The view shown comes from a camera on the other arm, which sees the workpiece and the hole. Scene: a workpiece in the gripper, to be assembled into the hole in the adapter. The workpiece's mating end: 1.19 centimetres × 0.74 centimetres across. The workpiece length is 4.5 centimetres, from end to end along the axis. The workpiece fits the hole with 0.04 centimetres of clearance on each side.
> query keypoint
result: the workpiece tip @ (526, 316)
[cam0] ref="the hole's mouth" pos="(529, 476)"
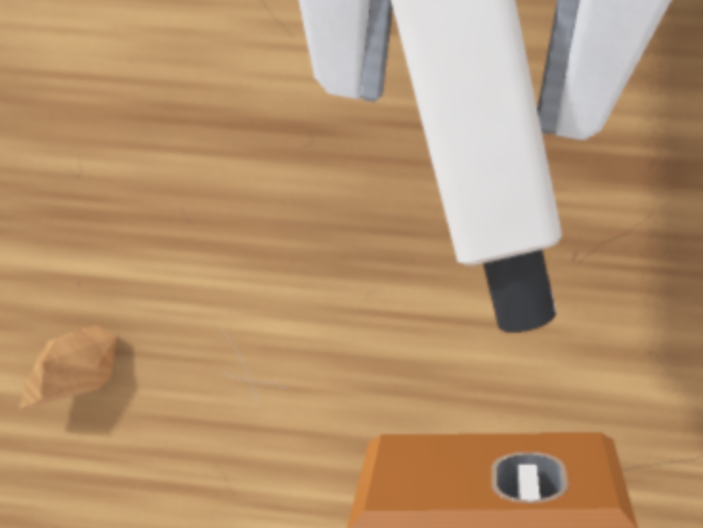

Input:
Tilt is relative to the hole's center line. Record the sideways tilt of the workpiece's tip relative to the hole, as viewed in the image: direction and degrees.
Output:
Right, 13°
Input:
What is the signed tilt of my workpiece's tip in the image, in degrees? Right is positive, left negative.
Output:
13°
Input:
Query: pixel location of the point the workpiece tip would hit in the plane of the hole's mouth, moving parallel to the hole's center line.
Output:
(525, 443)
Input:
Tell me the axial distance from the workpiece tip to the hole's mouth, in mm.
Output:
17.8 mm
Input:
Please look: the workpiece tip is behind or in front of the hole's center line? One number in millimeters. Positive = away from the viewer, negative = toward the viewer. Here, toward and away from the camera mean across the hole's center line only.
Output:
9.6
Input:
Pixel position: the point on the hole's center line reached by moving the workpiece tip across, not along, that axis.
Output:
(530, 341)
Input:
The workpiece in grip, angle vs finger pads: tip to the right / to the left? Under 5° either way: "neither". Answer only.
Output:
right
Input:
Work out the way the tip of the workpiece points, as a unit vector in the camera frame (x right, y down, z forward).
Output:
[0.23, 0.86, 0.46]
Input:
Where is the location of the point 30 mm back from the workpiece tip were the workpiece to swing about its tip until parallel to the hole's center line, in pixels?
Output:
(528, 56)
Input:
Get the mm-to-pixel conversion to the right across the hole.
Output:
7.9
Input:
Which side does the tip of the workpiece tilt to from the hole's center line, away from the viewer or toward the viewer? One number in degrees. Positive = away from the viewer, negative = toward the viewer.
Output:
1
